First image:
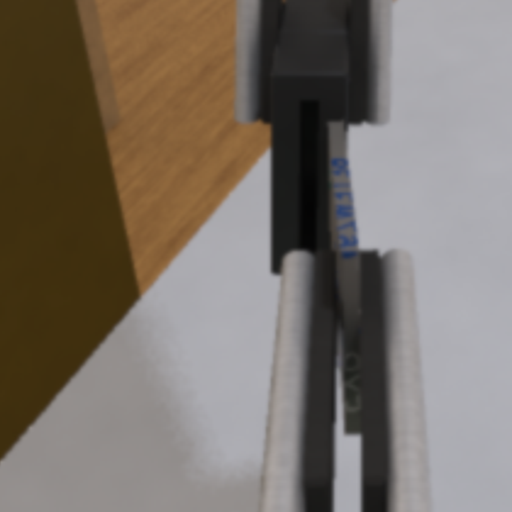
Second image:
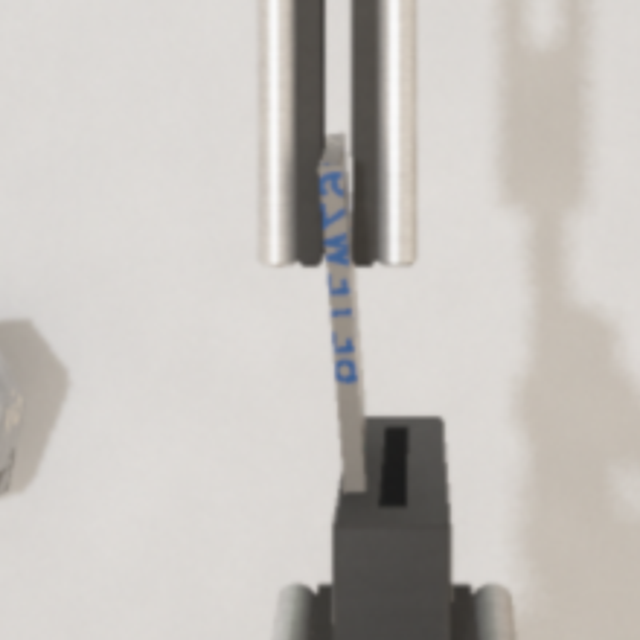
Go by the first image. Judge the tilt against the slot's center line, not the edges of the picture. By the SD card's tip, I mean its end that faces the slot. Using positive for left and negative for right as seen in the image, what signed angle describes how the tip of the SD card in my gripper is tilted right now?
4°
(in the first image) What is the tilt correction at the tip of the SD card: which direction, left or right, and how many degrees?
Right, 4°
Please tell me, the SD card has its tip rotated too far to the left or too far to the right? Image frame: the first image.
Too far to the left.
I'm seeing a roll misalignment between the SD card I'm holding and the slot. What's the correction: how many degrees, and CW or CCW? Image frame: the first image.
2° CW
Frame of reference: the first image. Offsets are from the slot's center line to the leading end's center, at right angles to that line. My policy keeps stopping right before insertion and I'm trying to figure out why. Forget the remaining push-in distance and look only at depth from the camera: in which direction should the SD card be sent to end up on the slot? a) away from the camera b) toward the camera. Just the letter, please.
b
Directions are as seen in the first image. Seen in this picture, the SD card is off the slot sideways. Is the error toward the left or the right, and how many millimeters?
Toward the right, 4 mm
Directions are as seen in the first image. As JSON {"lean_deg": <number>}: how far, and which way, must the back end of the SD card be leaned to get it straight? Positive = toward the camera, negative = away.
{"lean_deg": -3}
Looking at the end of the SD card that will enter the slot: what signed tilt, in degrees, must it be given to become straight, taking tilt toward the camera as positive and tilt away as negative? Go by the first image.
3°
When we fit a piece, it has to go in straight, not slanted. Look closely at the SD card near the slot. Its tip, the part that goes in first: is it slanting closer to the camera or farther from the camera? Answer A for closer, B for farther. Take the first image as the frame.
B
